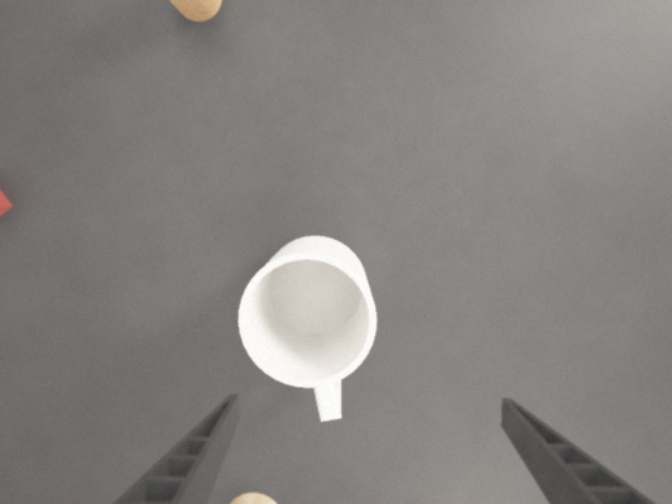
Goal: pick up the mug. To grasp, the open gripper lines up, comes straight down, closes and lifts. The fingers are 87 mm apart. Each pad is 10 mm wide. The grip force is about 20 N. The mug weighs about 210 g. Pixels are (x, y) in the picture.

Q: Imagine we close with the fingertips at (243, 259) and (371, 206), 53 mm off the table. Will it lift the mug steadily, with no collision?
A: No
